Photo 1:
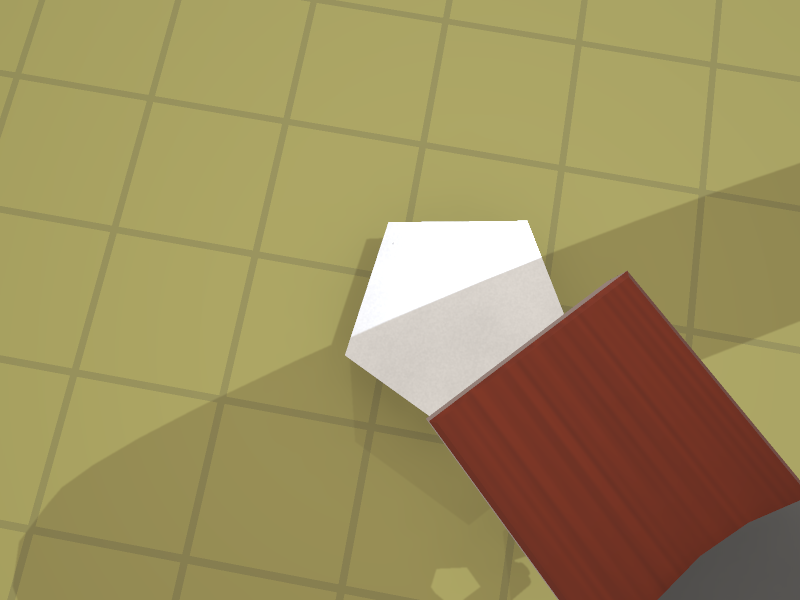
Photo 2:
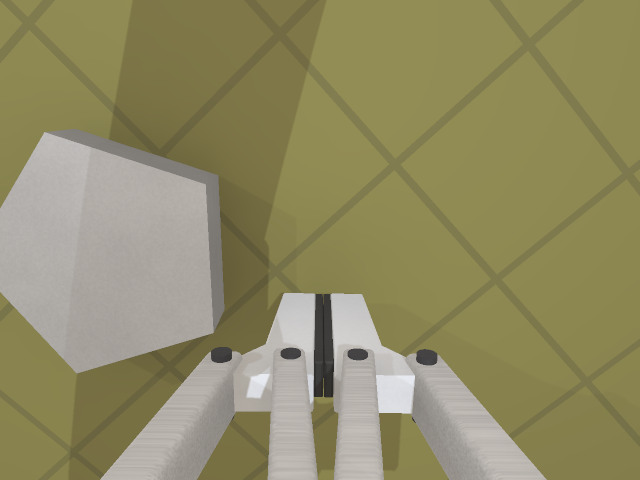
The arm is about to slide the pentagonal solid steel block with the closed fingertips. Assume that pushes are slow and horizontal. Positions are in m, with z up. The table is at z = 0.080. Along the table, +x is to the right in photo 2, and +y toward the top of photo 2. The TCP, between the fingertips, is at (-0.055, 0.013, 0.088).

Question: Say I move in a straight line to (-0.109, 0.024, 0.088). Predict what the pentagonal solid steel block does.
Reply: It slides, and turns clockwise by about 15° (seen from above).

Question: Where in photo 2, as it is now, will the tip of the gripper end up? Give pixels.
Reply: (140, 274)

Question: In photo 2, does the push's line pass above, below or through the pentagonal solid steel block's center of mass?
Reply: Below it

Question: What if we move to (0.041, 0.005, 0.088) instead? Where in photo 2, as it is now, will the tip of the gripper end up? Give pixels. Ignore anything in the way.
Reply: (632, 334)

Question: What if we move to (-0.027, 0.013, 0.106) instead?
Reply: (426, 332)
